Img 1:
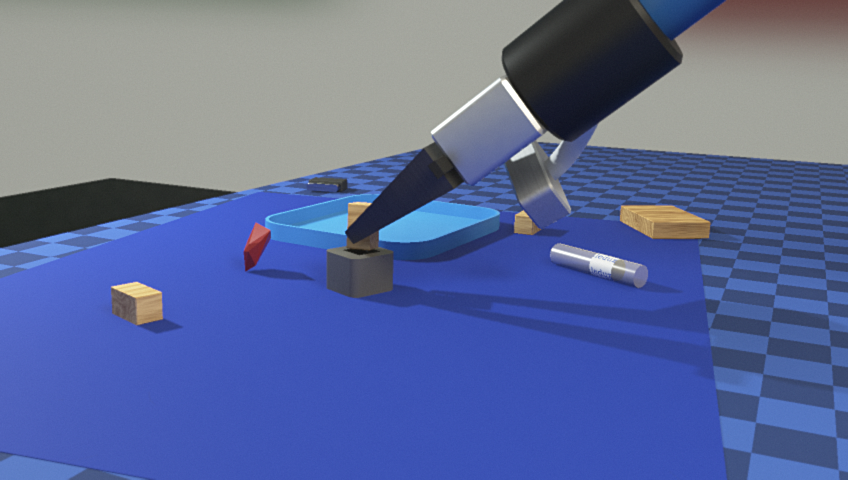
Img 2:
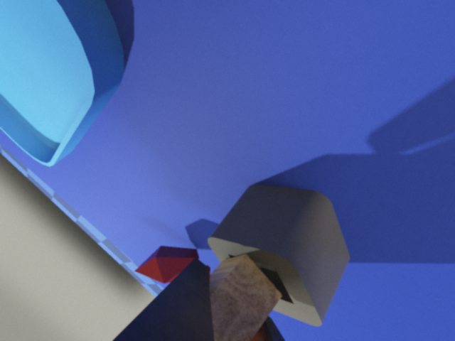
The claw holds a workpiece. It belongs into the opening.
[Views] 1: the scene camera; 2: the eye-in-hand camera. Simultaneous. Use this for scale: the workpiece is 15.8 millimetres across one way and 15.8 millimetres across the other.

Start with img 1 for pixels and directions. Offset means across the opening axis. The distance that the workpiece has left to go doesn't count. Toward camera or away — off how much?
2.7 mm away from the camera.
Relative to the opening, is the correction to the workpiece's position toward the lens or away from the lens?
Toward the lens
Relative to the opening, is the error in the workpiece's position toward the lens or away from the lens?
Away from the lens
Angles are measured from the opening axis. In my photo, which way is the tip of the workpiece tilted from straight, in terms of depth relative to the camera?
Toward the camera
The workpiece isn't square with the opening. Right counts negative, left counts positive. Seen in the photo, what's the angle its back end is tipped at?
-2°
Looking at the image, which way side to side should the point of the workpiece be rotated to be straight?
Right
